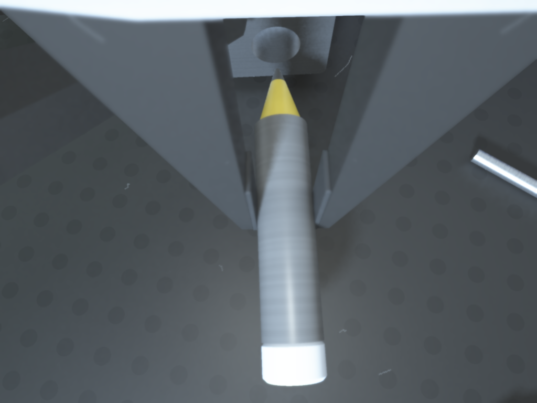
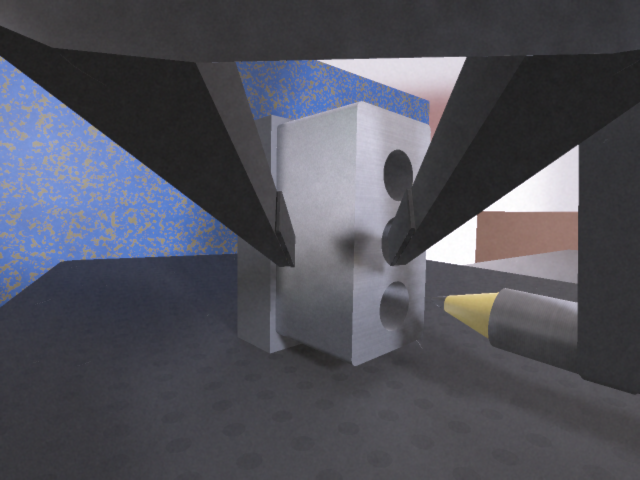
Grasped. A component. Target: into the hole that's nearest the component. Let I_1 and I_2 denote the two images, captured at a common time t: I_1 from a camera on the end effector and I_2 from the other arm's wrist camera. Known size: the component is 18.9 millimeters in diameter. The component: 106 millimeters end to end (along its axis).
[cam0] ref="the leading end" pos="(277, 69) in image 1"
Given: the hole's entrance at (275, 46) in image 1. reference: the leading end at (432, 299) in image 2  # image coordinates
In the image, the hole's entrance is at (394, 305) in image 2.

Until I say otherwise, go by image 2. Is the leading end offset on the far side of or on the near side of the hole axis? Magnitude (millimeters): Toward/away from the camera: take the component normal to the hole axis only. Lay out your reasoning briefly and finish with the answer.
Image 2: leading end at (432, 299), hole at (394, 305)
Image 1: leading end at (277, 69), hole at (275, 46)
Let g be the gap along the axis, d the offset away from image 2's camera, and s the offset downward in image 2
s ≈ -5.4 mm
In image 2 it looks 12.7 mm out along the axis: 0.83 g + 0.56 d + 0.01 s = 12.7
In image 1 it looks 0.1 mm across the axis (right is positive): 0.95 d - 0.31 s = 0.1
Solving: g = 16.5 mm, d = -1.7 mm
Answer: near side, 1.7 mm

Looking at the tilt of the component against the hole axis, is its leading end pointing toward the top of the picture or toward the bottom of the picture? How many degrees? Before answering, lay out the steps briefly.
Leading end at (432, 299)
30 mm back along its center line: (520, 322)
If it were straight, that would be at (521, 317)
The difference has a component of 5.2 px toward the bottom of the picture
At about 3.3 px/mm, that's 5.2 / 3.3 = 1.6 mm
Its rear end leans asin(1.6 / 30) = 3° that way, so its leading end points toward the top of the picture
Answer: up, 3°

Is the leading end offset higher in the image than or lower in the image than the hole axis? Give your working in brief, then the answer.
Leading end at (432, 299), hole at (394, 305)
Gap along the axis ≈ 16.5 mm
Pushed straight in, it lands at (395, 292)
Its miss has a component of 13.6 px toward the top of the picture
Scale that way ≈ 2.52 px/mm
Offset = 13.6 / 2.52 = 5.4 mm
Answer: higher
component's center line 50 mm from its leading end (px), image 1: (284, 196)
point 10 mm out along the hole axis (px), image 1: (276, 66)
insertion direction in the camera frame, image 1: [-0.04, -0.94, 0.34]
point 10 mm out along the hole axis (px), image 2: (416, 311)
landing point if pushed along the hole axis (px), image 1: (275, 35)

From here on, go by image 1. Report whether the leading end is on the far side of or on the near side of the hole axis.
near side

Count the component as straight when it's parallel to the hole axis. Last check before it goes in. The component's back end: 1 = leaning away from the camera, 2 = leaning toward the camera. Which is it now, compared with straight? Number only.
1

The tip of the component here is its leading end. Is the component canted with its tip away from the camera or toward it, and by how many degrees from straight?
Tip toward the camera, 3°
